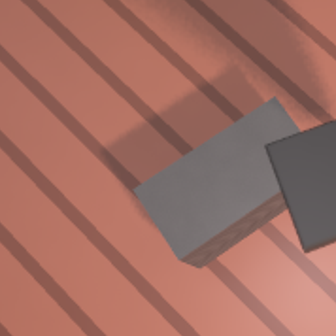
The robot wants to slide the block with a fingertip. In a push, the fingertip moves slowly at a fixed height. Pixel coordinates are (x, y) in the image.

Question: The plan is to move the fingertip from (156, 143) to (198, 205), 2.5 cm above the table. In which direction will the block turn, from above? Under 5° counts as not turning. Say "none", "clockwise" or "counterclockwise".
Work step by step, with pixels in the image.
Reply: In the image, it goes mostly down.
The center of mass is at (236, 185).
The push's line passes left of the center of mass.
Pushing down, left of the center of mass, turns it counterclockwise.
Answer: counterclockwise
